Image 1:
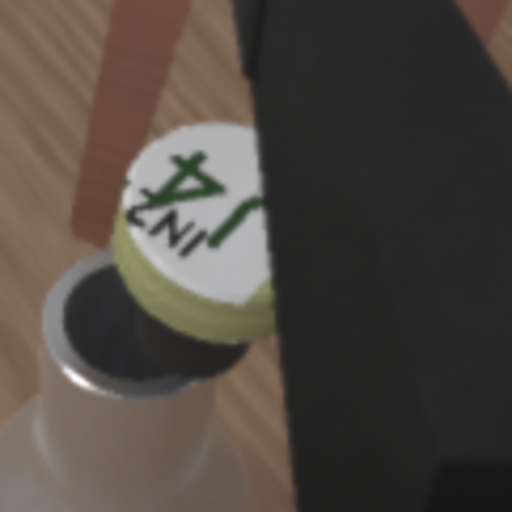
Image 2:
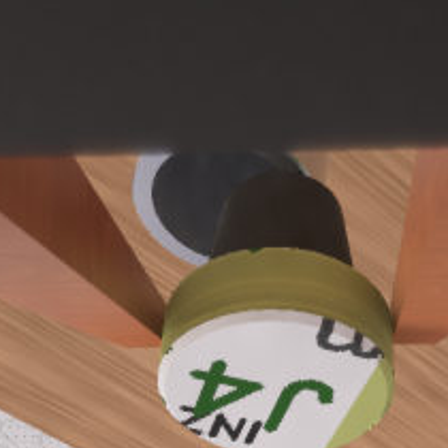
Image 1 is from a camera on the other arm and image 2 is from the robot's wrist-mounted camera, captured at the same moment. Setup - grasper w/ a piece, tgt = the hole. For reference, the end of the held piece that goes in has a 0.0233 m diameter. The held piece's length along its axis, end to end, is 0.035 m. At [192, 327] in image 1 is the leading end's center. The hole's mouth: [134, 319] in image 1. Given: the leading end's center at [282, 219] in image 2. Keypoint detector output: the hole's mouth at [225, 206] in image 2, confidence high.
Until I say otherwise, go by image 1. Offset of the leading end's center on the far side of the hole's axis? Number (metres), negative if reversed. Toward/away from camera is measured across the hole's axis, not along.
-0.0016
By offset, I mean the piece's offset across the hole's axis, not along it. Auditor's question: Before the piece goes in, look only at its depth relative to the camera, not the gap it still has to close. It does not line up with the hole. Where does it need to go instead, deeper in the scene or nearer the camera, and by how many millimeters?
Deeper in the scene, 1.6 mm
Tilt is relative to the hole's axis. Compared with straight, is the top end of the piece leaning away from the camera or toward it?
Toward
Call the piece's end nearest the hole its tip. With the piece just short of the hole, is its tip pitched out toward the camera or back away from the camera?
Back away from the camera
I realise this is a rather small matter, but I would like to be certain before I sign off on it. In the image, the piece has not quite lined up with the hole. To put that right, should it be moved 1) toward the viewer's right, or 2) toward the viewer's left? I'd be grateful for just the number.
2
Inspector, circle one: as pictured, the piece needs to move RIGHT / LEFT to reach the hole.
Left
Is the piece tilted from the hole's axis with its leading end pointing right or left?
Left
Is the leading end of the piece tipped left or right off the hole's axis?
Left
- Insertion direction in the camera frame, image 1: [-0.01, 0.71, 0.71]
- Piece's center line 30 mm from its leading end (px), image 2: [277, 369]
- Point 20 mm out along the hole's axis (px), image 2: [202, 296]
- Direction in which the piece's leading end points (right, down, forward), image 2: [0.02, -0.84, 0.54]
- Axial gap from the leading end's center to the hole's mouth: 0.0023 m
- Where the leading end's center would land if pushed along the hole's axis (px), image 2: [284, 209]
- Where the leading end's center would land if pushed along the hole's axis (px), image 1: [190, 335]
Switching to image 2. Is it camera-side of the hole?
Yes.
